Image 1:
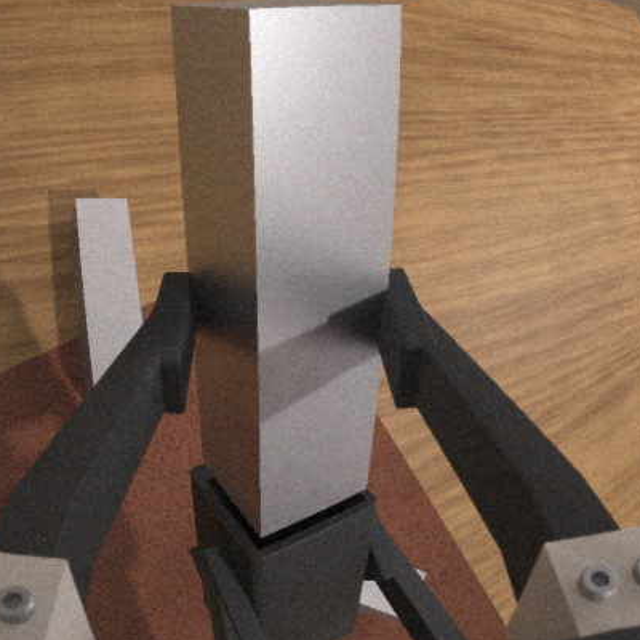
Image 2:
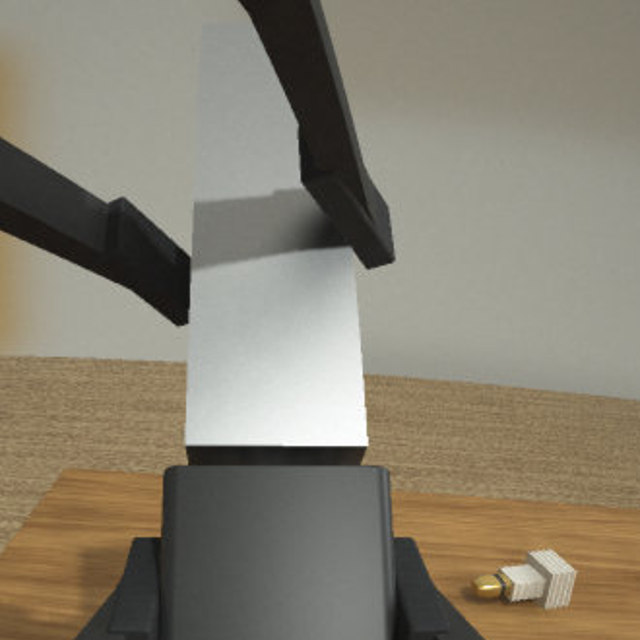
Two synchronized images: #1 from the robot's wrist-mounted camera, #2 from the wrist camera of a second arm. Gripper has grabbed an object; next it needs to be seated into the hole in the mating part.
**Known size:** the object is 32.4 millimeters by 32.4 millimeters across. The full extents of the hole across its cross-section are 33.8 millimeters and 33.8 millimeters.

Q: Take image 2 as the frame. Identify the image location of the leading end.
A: (273, 477)

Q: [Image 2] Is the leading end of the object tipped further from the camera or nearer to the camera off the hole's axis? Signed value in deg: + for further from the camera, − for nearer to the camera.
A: 0

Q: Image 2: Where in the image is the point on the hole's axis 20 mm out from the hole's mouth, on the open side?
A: (272, 408)

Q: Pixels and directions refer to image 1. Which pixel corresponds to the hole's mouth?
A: (281, 486)

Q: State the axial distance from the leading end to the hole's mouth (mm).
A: 4.7 mm

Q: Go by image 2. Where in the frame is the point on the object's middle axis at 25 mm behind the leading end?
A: (271, 365)

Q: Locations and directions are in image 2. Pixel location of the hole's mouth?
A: (273, 501)

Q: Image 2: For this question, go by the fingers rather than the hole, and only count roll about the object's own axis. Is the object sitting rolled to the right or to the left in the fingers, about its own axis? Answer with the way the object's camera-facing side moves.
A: right

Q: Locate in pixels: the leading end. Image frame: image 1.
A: (282, 476)

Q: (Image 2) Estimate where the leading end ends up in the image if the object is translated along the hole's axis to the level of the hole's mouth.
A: (273, 500)

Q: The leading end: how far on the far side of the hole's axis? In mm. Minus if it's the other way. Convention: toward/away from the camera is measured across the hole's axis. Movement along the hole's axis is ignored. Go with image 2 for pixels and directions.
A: -0.7

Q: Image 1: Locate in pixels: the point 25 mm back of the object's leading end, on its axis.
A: (283, 405)

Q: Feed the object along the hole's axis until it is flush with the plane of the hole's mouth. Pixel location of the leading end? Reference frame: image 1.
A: (282, 487)

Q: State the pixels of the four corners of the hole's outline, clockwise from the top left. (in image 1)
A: (200, 471), (299, 432), (366, 499), (258, 550)

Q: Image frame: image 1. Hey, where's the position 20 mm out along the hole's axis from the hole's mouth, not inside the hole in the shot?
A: (282, 432)

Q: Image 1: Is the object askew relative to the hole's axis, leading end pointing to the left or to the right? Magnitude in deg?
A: 0°
